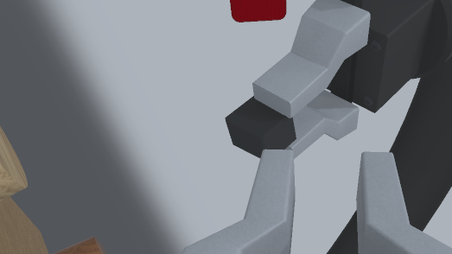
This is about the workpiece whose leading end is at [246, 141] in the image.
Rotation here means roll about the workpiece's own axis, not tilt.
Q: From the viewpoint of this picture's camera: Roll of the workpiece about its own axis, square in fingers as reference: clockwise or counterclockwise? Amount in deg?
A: counterclockwise, 8°

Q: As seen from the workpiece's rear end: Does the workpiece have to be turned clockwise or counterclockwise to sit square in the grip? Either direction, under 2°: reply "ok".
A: counterclockwise

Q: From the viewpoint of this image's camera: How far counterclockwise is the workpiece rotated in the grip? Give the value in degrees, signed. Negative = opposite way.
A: +8

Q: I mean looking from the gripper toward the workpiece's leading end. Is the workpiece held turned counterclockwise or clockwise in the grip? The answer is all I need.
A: clockwise
